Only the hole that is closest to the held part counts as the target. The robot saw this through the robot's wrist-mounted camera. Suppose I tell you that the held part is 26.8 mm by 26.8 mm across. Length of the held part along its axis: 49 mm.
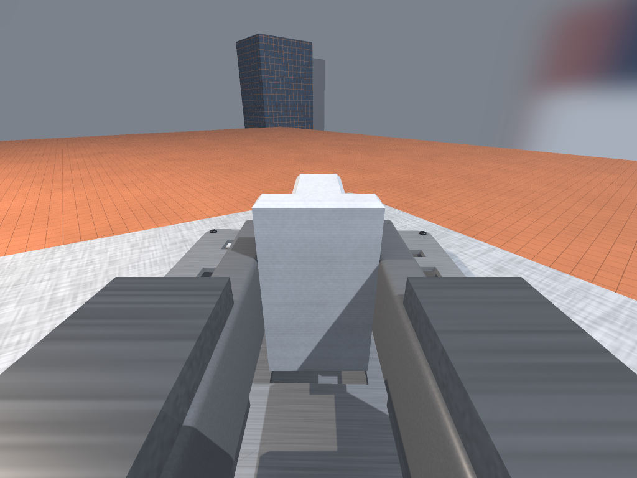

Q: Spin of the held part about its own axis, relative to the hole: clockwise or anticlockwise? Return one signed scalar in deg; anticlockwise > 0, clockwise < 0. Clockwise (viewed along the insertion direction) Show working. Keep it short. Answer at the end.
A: Across its lower end, its midline runs from (280, 337) to (356, 337)
Matched to the hole, that would run from (280, 336) to (357, 338)
So it's rolled about 1° anticlockwise
Answer: 1
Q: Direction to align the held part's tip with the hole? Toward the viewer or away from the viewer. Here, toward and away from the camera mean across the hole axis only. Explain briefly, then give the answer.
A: Lower end at (318, 337), hole at (319, 345)
Gap along the axis ≈ 8.8 mm
Pushed straight in, it lands at (318, 357)
Its miss has a component of 12.0 px toward the viewer
Scale that way ≈ 2.34 px/mm
Offset = 12.0 / 2.34 = 5.1 mm
Answer: away
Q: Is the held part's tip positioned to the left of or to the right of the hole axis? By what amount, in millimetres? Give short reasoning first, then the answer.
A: Lower end at (318, 337), hole at (319, 345)
Gap along the axis ≈ 8.8 mm
Pushed straight in, it lands at (318, 357)
Its miss has a component of 1.2 px to the left
Scale that way ≈ 2.95 px/mm
Offset = 1.2 / 2.95 = 0.4 mm
Answer: left, 0.4 mm
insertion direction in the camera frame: [0.00, 0.90, 0.43]
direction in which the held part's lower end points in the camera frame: [0.00, 0.90, 0.43]
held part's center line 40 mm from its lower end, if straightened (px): (318, 219)
